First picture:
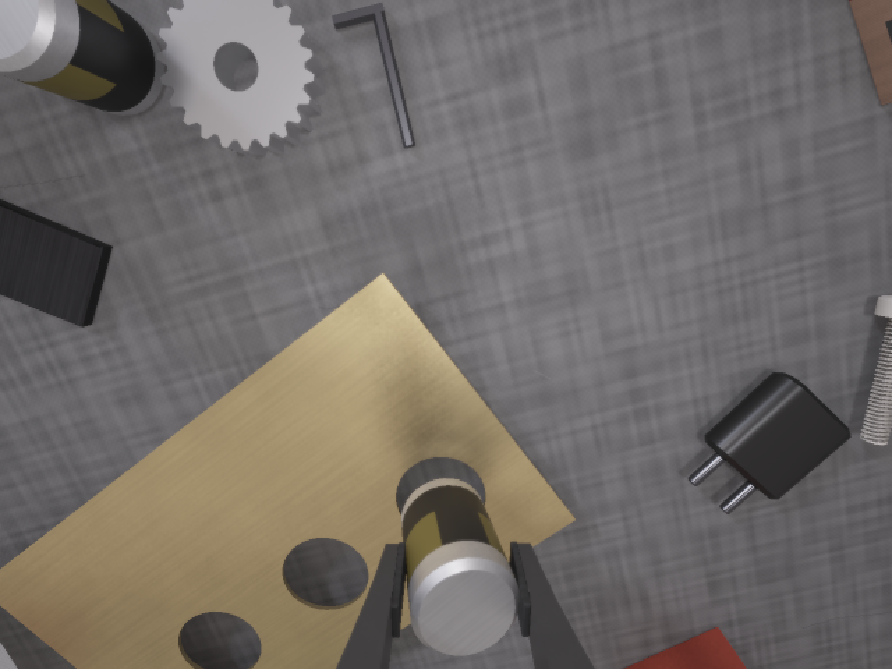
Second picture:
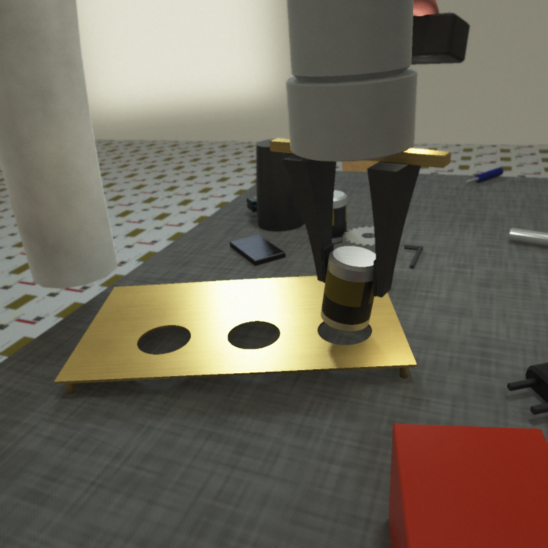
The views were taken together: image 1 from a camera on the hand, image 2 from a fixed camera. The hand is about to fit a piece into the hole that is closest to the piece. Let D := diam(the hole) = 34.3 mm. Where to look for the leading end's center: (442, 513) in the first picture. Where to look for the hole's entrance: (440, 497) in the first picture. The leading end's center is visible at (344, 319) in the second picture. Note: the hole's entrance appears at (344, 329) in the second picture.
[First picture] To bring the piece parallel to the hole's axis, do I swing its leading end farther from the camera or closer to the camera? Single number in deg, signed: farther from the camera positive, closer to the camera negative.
-2.4
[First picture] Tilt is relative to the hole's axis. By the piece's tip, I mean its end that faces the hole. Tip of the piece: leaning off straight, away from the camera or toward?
Away
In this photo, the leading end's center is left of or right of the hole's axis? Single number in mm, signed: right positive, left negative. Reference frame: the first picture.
1
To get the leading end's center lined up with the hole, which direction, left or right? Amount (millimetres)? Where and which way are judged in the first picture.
left, 1 mm
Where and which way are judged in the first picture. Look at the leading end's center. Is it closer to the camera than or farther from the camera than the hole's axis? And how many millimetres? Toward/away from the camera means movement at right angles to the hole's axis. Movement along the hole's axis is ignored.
farther, 1 mm
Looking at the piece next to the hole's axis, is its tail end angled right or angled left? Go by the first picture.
right
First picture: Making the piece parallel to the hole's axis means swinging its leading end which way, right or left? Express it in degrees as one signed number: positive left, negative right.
-8.5
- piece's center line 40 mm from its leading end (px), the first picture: (464, 599)
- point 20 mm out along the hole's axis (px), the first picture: (440, 533)
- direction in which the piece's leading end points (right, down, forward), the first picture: [-0.16, -0.19, 0.97]
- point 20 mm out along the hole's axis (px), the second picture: (344, 302)
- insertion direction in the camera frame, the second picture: [0.07, 0.90, 0.43]
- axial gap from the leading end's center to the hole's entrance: 8 mm
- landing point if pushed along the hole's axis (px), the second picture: (344, 330)
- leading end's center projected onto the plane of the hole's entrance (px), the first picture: (442, 500)
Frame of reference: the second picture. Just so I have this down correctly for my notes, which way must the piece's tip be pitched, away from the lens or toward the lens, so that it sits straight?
Toward
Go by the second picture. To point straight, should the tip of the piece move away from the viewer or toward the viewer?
toward
